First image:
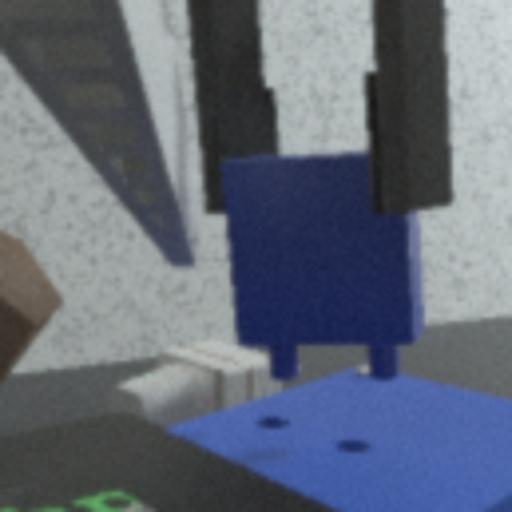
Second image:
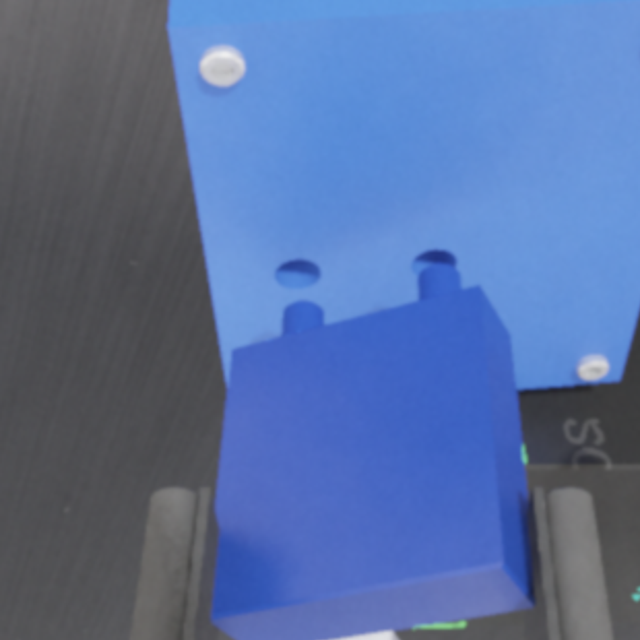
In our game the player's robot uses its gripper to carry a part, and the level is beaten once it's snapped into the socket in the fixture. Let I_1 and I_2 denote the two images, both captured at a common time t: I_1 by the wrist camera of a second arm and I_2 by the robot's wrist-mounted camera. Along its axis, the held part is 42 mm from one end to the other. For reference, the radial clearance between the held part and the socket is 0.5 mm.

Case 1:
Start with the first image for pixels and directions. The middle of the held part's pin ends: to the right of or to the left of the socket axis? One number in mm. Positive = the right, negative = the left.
4

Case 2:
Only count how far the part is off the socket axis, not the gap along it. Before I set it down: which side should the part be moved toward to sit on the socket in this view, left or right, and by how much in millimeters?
Left, 4 millimeters

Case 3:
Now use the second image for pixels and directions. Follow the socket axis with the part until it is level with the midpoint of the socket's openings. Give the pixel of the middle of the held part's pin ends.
(363,238)

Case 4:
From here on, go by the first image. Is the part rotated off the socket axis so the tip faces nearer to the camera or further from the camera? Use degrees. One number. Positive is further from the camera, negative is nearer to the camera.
-2

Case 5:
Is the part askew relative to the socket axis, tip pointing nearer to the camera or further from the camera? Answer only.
nearer

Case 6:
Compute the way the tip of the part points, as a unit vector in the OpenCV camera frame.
[0.07, 0.98, 0.19]

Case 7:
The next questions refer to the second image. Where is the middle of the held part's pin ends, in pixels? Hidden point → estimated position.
(370,292)

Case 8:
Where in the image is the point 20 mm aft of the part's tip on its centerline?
(370,429)

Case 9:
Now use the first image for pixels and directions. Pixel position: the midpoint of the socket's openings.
(311,434)

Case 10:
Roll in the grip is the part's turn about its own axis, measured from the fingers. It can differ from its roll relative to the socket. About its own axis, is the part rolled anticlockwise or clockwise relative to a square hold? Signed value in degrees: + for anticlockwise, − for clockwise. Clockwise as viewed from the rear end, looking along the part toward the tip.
24

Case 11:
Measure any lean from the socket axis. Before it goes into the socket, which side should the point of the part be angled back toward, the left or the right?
It should be angled back toward the left.

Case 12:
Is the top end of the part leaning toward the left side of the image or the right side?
Left side

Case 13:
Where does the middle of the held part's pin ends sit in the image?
(333,377)

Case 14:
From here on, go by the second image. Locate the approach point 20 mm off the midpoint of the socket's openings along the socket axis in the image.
(380,389)

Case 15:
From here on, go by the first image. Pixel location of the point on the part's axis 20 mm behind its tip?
(326,272)

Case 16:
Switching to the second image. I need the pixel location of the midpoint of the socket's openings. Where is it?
(366,269)

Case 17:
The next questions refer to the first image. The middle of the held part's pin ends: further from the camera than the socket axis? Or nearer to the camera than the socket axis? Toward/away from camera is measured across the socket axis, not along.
further

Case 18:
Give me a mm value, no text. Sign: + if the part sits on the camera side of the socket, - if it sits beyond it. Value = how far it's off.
-5

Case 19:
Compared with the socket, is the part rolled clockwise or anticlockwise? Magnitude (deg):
24 deg anticlockwise

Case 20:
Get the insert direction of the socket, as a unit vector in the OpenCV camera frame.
[-0.02, 0.97, 0.23]

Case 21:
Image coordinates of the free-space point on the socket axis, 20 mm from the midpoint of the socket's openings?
(313,329)

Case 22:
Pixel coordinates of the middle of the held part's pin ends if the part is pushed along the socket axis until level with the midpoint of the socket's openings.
(332,425)
